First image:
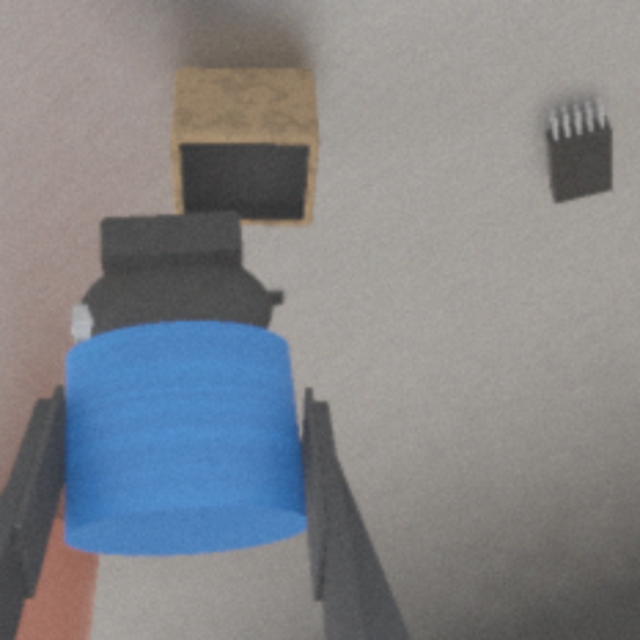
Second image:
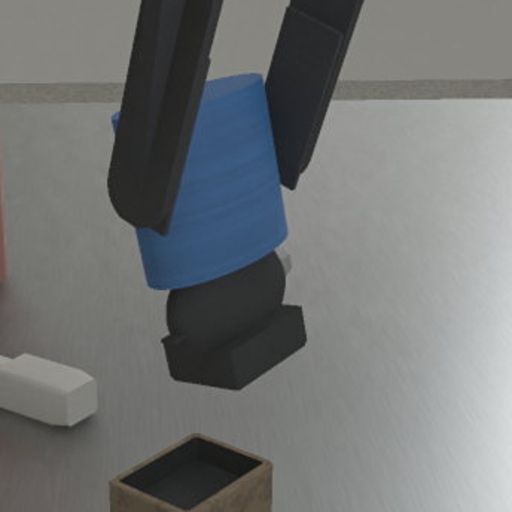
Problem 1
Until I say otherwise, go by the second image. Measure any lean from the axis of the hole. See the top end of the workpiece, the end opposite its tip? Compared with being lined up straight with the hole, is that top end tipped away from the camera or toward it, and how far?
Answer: Away from the camera, 2.1 degrees.

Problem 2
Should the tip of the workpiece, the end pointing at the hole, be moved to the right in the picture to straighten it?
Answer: No

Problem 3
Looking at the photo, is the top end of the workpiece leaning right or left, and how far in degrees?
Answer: Left, 10.4°

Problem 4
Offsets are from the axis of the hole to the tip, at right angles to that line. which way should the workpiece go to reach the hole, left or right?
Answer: left

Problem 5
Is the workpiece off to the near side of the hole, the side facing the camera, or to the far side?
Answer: far

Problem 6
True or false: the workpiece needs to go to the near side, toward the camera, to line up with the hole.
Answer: True

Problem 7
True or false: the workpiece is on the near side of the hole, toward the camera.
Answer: False
